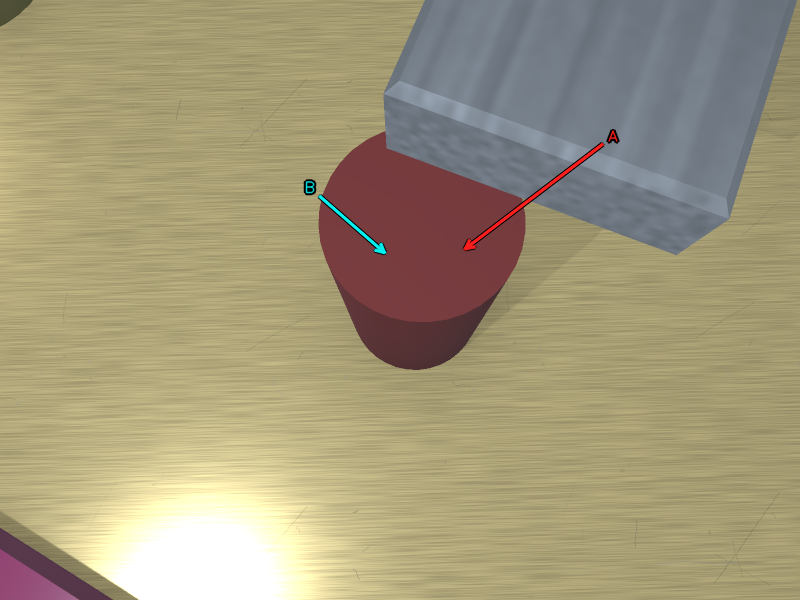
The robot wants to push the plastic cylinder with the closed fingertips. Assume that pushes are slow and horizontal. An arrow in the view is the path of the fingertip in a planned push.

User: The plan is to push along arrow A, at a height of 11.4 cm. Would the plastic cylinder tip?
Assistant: Yes
